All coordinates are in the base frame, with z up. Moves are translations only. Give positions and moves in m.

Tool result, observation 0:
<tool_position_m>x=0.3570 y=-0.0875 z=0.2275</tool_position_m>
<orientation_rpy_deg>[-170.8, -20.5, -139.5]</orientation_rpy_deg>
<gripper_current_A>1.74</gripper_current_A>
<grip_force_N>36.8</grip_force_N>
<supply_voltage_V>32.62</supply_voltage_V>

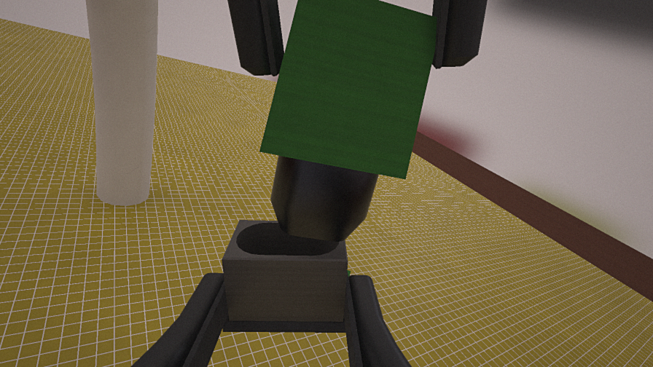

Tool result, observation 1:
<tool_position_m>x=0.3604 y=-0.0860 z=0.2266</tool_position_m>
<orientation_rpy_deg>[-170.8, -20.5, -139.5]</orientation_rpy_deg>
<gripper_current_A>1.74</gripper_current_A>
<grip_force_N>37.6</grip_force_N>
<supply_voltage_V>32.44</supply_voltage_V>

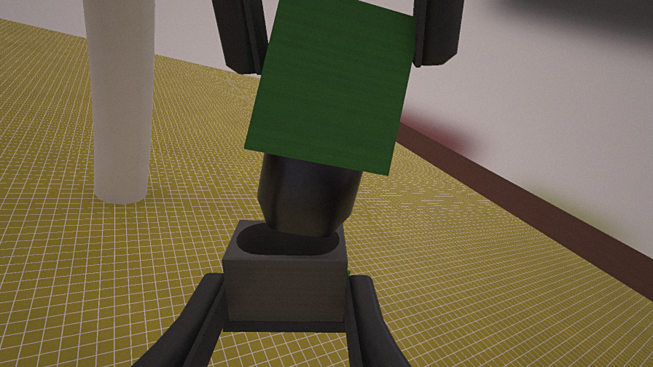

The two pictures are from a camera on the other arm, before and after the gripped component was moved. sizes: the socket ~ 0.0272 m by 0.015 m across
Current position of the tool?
x=0.3604 y=-0.0860 z=0.2266
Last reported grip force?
37.6 N
